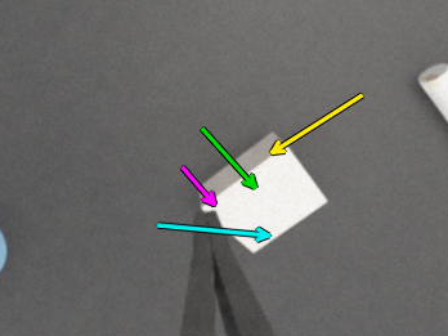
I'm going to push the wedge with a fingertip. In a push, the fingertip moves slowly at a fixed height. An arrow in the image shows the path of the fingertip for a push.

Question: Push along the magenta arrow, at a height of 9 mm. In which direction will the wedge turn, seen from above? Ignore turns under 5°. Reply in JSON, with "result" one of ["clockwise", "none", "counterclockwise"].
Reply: {"result": "counterclockwise"}
